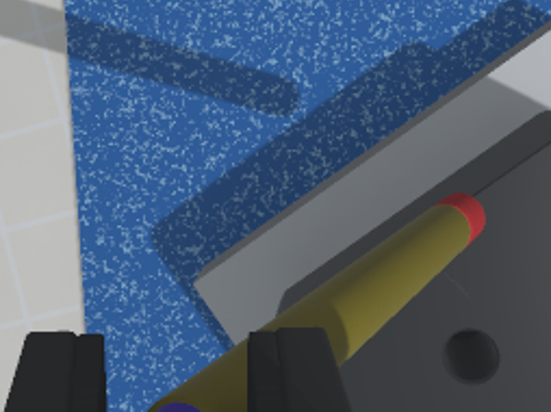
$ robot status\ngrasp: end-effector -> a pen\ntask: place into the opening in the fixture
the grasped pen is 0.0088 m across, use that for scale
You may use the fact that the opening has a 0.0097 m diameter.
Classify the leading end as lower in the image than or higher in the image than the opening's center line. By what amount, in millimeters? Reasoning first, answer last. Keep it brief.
Leading end at (462, 215), opening at (470, 356)
Gap along the axis ≈ 10.0 mm
Pushed straight in, it lands at (458, 206)
Its miss has a component of 149.5 px toward the top of the picture
Scale that way ≈ 5.19 px/mm
Offset = 149.5 / 5.19 = 28.8 mm
Answer: 28.8 mm higher
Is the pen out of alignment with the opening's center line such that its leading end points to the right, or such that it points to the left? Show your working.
Leading end at (462, 215)
50 mm back along its center line: (389, 275)
If it were straight, that would be at (488, 279)
The difference has a component of 98.9 px to the left
At about 7.09 px/mm, that's 98.9 / 7.09 = 13.9 mm
Its rear end leans asin(13.9 / 50) = 16° that way, so its leading end points to the right
Answer: Right
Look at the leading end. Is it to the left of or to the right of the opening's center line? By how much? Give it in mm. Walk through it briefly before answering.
Leading end at (462, 215), opening at (470, 356)
Gap along the axis ≈ 10.0 mm
Pushed straight in, it lands at (458, 206)
Its miss has a component of 10.9 px to the left
Scale that way ≈ 5.3 px/mm
Offset = 10.9 / 5.3 = 2.1 mm
Answer: 2.1 mm left
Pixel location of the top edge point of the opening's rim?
(470, 331)
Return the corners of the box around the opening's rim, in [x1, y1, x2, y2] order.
[444, 331, 496, 381]
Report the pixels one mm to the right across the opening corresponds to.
5.3
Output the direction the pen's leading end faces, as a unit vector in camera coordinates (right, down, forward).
[0.45, 0.03, 0.89]
